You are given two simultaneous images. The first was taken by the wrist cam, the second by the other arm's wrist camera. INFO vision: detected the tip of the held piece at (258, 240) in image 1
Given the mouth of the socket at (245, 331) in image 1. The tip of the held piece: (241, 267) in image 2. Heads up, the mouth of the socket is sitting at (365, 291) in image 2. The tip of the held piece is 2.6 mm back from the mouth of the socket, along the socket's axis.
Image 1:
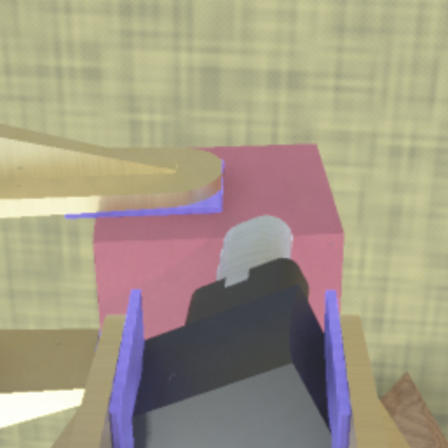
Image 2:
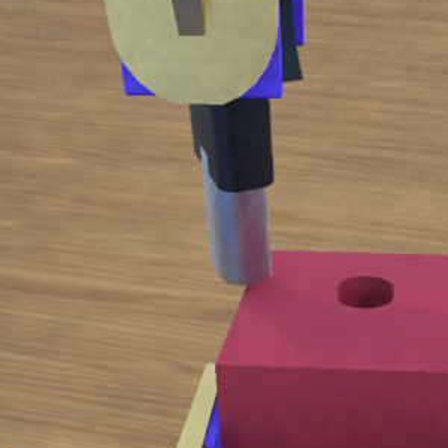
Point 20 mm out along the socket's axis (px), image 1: (253, 400)
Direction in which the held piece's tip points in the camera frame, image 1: [0.10, -0.52, 0.85]
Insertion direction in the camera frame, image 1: [-0.05, -0.53, 0.85]
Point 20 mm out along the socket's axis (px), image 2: (367, 164)
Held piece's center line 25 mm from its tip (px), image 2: (228, 113)
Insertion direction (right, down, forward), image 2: [-0.01, 0.88, 0.47]
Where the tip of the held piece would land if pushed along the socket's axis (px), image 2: (242, 282)
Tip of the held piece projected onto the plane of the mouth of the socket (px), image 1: (256, 232)
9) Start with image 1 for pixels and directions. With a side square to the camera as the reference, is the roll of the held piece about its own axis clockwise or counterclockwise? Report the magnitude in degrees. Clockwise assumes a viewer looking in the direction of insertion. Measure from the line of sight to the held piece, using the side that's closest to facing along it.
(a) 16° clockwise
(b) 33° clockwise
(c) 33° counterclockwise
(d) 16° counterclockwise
c
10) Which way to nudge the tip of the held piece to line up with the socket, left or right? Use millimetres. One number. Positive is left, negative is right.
4.3
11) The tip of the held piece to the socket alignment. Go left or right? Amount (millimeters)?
Left, 4.3 mm
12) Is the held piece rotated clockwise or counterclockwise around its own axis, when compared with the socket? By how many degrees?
Counterclockwise, 25°
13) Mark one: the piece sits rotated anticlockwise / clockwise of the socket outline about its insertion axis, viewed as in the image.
anticlockwise
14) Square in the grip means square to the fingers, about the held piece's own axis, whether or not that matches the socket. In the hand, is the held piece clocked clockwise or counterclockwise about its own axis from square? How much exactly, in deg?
Counterclockwise, 25°
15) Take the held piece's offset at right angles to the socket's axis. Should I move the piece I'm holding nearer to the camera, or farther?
I should move it farther.
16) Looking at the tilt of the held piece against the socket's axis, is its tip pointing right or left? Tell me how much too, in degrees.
Right, 9°
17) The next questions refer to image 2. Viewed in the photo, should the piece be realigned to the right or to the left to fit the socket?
Right
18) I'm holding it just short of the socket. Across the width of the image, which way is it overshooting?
To the left.
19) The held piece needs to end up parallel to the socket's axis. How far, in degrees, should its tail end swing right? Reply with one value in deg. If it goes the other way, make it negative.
1
